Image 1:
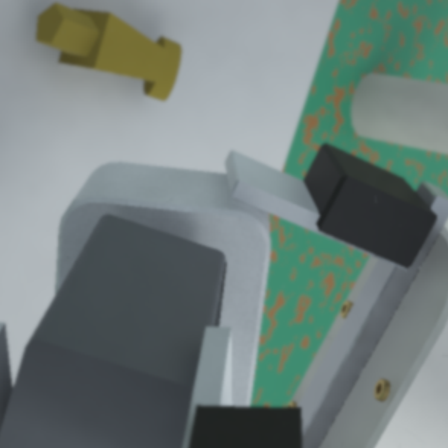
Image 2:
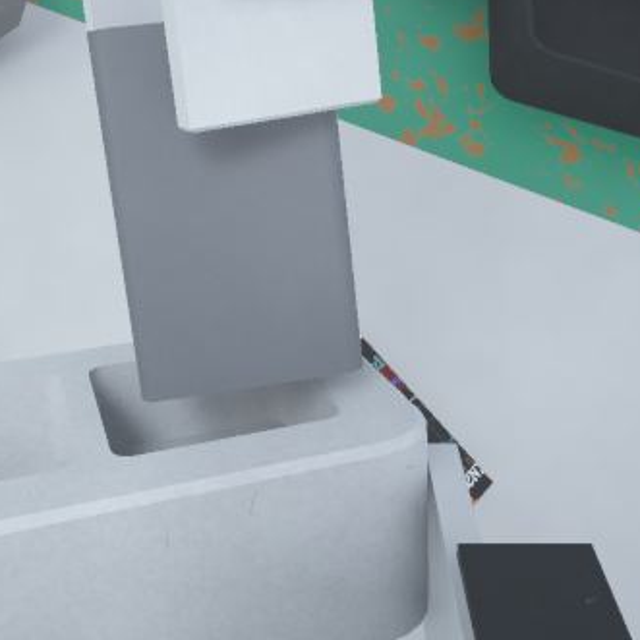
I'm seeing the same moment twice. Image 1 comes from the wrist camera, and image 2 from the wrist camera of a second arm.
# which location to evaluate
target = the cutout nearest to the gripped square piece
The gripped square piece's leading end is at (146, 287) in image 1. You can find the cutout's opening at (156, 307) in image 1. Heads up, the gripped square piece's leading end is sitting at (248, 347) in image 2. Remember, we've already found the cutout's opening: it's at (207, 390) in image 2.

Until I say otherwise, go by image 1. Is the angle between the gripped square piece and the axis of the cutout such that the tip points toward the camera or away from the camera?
Toward
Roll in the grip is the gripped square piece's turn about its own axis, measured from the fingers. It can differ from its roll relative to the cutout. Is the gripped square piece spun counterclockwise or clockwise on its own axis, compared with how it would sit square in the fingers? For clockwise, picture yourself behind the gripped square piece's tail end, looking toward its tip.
Clockwise
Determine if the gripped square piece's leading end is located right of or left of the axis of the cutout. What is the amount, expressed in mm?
Left, 3.2 mm
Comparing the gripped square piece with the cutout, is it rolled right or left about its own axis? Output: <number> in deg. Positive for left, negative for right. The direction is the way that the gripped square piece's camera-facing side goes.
-12
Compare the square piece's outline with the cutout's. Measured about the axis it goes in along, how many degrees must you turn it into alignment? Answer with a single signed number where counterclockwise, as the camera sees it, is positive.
+12 degrees
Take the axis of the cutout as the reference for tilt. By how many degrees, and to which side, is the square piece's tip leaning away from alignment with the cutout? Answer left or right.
2 degrees, right
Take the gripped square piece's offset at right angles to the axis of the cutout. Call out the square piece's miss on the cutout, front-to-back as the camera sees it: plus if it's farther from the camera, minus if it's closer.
-5.9 mm
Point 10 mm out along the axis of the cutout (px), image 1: (150, 331)
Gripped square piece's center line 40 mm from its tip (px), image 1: (98, 420)
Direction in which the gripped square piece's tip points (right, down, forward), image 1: [0.03, -0.29, 0.96]
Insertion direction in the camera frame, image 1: [-0.02, -0.24, 0.97]
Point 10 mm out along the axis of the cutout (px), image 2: (202, 316)
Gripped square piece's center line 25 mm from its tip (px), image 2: (225, 162)
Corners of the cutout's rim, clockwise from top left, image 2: (86, 368), (277, 337), (345, 415), (113, 459)
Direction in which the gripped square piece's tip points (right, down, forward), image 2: [0.11, 0.98, 0.18]
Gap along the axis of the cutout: 4.0 mm
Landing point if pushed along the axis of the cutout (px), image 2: (250, 375)
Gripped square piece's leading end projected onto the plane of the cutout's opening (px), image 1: (149, 279)
